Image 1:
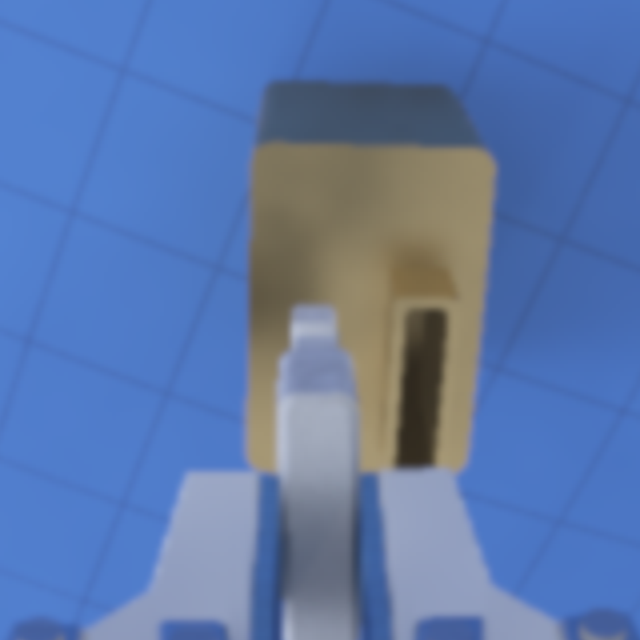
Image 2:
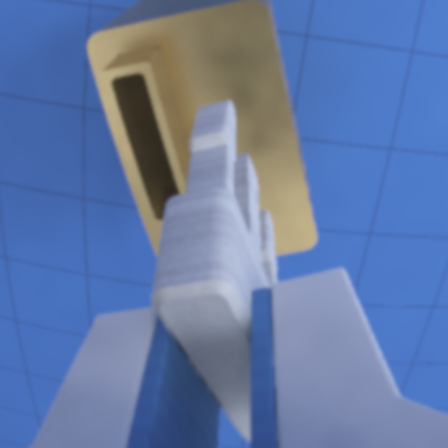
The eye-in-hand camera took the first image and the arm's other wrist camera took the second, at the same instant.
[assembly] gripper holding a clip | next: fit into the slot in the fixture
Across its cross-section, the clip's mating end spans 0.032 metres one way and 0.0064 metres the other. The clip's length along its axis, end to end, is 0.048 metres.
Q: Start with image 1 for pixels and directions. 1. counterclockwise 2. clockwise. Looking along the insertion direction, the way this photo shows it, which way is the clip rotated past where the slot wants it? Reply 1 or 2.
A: 1
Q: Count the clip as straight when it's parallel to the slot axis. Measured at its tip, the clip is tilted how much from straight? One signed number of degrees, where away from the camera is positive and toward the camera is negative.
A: +8°
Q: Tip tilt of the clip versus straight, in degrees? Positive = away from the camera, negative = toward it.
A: +8°
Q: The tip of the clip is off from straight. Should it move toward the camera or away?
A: toward
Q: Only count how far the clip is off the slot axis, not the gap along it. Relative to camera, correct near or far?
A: Far
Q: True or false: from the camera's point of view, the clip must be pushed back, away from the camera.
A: True
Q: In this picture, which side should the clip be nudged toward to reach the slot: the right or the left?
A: It should be nudged toward the right.
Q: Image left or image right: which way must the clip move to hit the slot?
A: Image right
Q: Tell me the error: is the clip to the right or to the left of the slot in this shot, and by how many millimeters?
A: To the left, 17 millimeters
